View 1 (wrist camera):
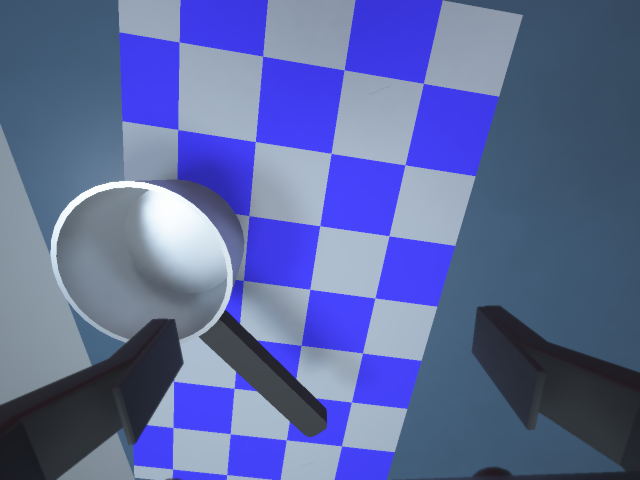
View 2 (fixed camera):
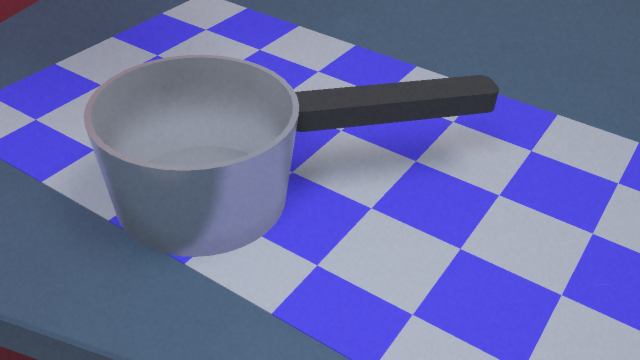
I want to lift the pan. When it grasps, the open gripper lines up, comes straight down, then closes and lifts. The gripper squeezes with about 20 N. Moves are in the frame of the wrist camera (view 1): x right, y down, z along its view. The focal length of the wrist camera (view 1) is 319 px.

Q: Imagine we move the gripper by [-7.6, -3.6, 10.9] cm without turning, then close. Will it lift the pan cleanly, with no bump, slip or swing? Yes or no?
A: No
